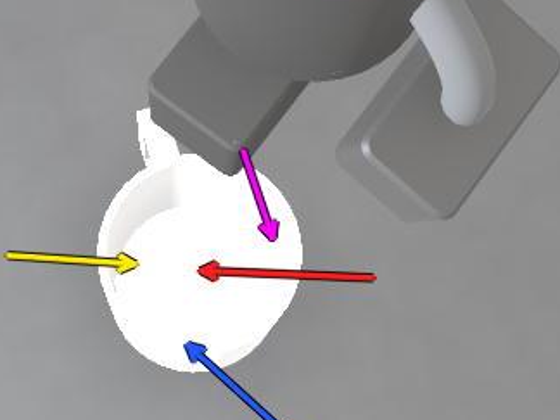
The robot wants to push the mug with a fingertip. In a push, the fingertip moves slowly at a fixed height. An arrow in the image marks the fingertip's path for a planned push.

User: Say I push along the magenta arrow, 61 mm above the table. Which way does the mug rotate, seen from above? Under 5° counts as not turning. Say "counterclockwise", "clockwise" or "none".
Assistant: clockwise

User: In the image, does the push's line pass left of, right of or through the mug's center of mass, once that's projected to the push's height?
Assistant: Right of it

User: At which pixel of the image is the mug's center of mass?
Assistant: (192, 260)

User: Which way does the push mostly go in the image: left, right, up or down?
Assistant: down

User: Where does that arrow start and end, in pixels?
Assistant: From (243, 151) to (272, 237)
